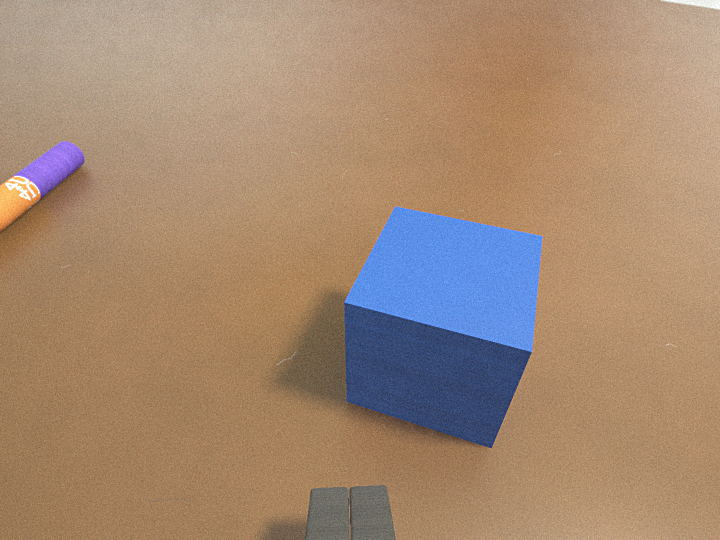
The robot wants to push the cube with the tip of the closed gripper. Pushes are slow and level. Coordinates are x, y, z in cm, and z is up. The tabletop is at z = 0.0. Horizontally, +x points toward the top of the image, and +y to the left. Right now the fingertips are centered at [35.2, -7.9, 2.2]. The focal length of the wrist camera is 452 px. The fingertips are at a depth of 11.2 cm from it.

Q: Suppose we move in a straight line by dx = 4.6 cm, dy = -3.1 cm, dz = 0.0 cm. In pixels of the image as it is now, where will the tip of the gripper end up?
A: [448, 350]

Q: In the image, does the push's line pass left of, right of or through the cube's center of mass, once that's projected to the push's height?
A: Right of it

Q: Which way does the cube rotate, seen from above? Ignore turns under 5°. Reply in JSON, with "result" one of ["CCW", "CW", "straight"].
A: {"result": "CCW"}
